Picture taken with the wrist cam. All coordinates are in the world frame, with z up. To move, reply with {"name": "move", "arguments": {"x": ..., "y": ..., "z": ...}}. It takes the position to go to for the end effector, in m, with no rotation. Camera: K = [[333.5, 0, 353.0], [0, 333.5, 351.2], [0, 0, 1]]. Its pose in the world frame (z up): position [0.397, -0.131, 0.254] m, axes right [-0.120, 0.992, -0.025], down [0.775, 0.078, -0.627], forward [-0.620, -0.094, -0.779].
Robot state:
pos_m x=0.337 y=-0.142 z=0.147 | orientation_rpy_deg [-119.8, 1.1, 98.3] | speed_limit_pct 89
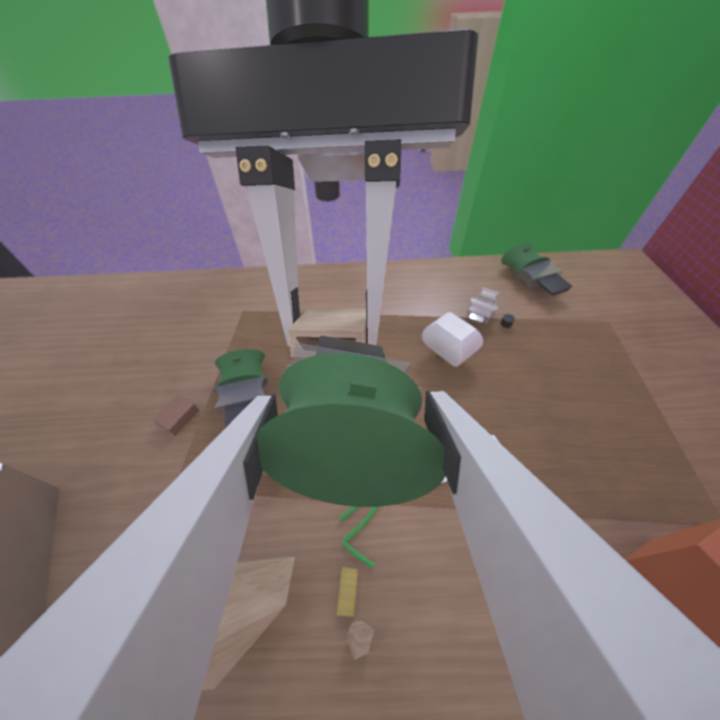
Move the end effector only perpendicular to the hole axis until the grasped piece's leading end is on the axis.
{"name": "move", "arguments": {"x": 0.338, "y": -0.157, "z": 0.145}}
